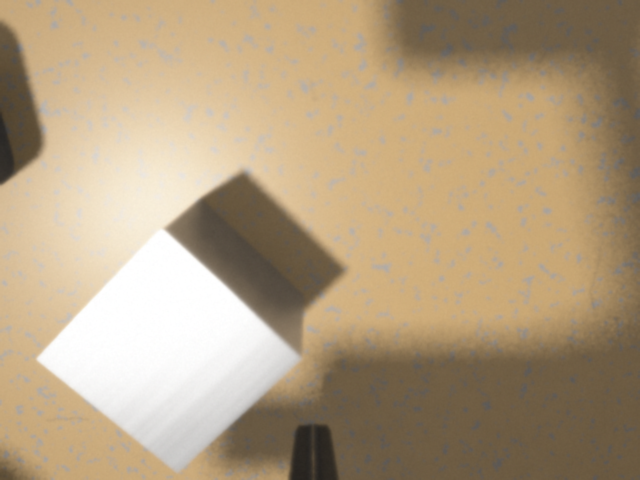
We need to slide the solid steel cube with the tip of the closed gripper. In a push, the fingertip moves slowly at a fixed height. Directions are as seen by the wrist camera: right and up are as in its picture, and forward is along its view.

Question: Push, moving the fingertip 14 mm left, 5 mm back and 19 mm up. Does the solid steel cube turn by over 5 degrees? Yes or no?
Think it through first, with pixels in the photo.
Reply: The push goes from (313, 431) to (236, 337).
In the photo, it goes mostly up.
The center of mass is at (190, 322).
The push's line passes right of the center of mass.
Pushing up, right of the center of mass, turns it counterclockwise.
Answer: Yes
